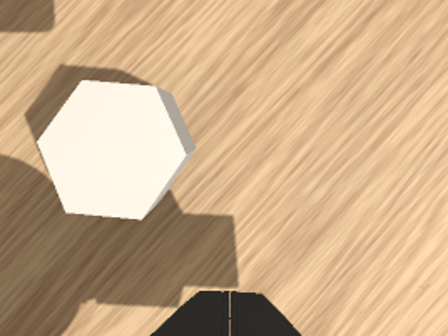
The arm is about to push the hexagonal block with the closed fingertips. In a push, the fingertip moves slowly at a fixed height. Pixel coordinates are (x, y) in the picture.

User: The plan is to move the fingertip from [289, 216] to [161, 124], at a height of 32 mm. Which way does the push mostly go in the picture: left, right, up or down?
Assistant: left

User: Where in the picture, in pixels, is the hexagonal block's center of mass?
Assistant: [125, 145]

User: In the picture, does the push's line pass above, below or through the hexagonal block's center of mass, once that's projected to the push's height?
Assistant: Above it

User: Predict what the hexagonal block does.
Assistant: It slides, and turns counterclockwise by about 25° (seen from above).
